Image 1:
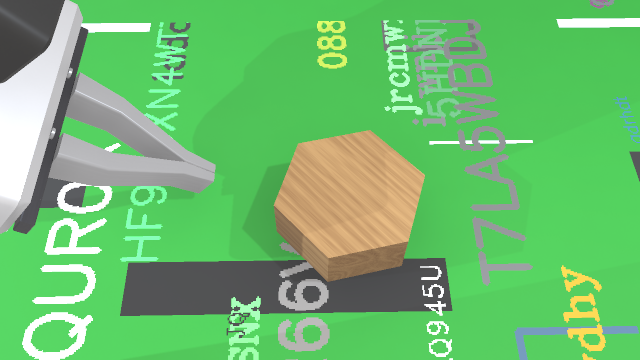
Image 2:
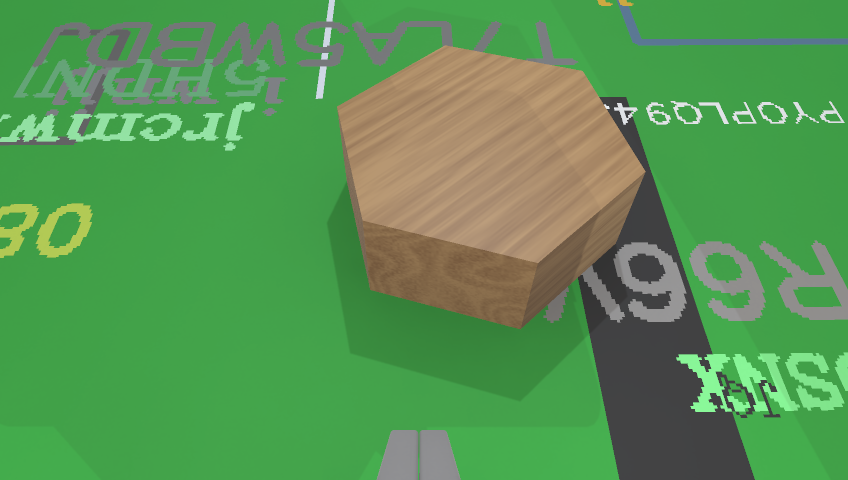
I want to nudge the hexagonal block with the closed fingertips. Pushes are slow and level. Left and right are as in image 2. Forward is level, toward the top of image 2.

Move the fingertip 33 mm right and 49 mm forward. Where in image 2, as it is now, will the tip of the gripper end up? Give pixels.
(558, 260)

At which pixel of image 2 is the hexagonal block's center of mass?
(480, 176)

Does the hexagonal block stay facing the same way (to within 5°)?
No

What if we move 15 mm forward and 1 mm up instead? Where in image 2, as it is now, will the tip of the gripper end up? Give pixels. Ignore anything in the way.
(419, 393)
